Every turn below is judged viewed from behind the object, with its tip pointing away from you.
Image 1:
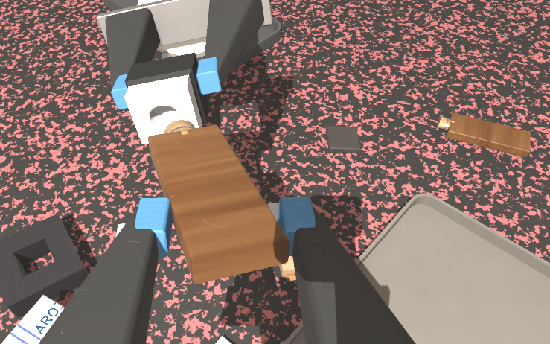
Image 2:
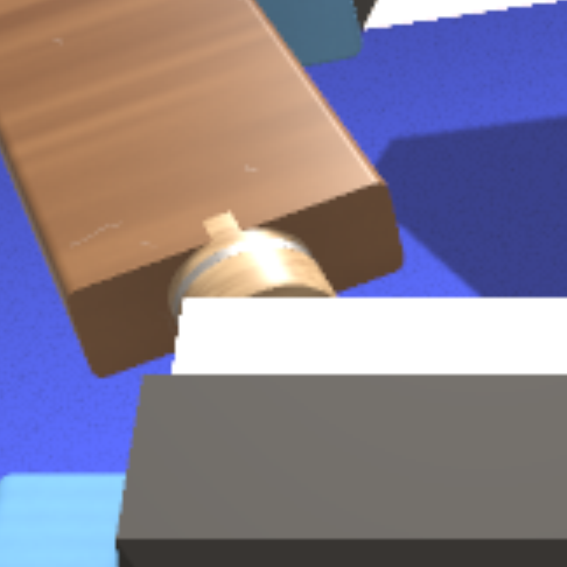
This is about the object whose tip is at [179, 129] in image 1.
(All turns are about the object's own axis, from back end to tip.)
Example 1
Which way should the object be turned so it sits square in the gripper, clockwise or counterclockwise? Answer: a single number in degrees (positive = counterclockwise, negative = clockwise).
0
